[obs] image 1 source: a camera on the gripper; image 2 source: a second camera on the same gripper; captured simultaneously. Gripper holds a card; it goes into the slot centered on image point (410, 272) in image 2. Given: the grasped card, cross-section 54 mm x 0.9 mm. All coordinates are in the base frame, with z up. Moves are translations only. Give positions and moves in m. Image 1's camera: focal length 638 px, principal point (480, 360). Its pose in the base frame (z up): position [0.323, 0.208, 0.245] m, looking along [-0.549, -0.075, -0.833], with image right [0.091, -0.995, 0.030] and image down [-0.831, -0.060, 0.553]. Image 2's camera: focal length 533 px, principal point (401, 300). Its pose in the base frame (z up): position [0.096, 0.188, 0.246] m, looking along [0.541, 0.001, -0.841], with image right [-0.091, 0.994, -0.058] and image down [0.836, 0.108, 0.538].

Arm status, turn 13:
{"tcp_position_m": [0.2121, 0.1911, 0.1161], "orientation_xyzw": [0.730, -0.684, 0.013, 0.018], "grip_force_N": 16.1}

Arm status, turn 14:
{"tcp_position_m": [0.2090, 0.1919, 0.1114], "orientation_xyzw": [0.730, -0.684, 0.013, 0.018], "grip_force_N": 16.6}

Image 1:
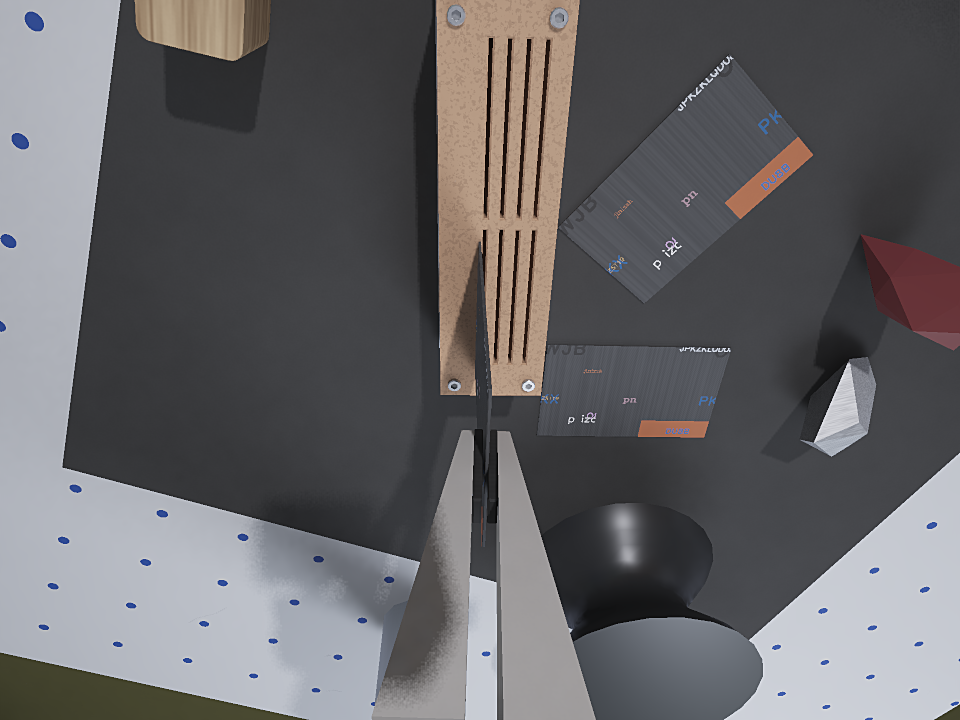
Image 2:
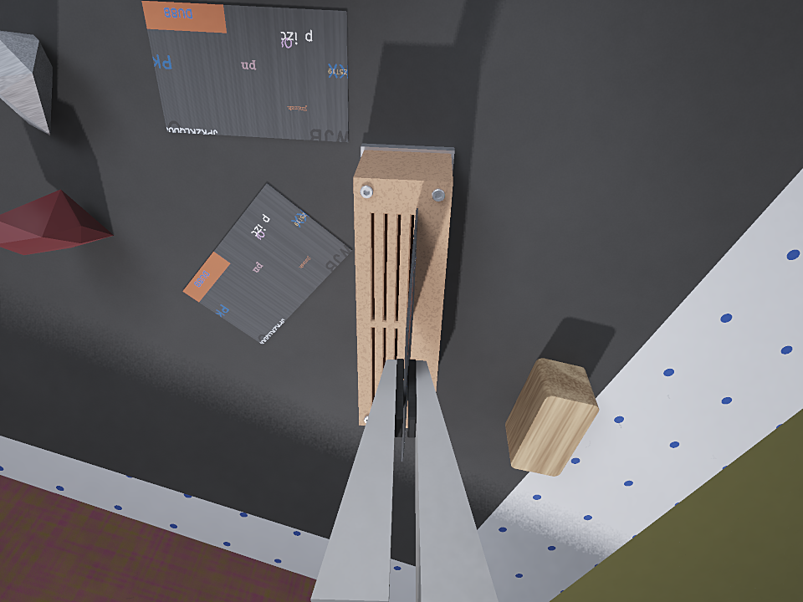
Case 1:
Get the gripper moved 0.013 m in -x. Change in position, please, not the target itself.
[-0.0130, 0.0000, 0.0000]

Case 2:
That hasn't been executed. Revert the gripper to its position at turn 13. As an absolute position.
[0.2121, 0.1911, 0.1161]

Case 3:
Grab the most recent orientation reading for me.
[0.730, -0.684, 0.013, 0.018]

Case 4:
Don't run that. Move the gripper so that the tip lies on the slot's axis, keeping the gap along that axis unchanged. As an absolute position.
[0.2128, 0.1905, 0.1114]
